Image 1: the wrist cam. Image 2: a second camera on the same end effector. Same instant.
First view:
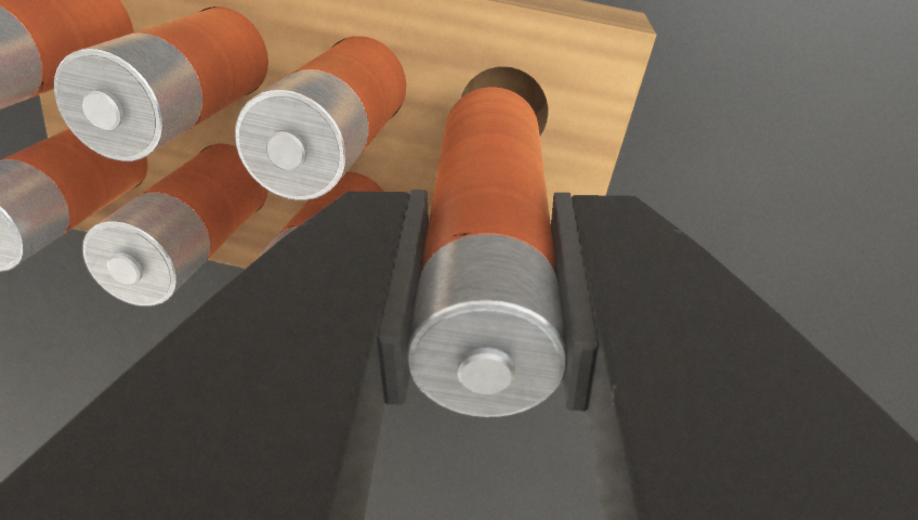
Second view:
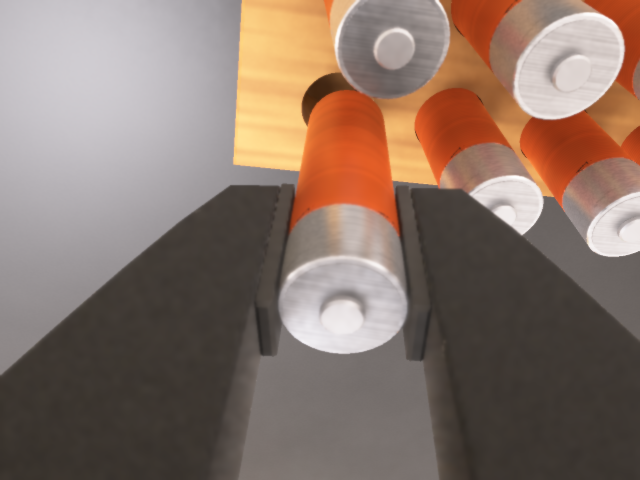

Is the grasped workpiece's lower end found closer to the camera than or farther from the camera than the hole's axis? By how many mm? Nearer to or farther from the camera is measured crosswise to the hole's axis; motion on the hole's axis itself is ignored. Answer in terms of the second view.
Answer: closer, 0.2 mm
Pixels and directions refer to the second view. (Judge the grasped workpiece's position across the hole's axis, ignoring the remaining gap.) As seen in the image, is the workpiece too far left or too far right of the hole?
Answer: Too far right
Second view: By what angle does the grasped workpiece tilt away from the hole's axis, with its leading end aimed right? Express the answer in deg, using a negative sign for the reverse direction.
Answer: +5
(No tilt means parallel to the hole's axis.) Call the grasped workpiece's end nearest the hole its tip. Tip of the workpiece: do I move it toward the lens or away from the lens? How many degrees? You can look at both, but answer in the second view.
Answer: Toward the lens, 6°
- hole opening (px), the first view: (503, 112)
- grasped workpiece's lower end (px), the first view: (491, 131)
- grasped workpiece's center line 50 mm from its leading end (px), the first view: (486, 366)
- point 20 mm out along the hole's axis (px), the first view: (488, 155)
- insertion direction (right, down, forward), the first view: [0.16, -0.50, 0.85]
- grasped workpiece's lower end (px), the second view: (346, 126)
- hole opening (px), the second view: (337, 107)
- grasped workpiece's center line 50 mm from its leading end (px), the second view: (342, 310)
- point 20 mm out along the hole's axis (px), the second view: (347, 160)
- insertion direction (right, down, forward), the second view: [-0.06, -0.65, 0.76]
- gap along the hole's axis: 8.7 mm
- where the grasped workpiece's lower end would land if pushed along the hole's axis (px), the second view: (342, 105)
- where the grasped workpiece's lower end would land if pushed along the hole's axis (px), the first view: (497, 114)
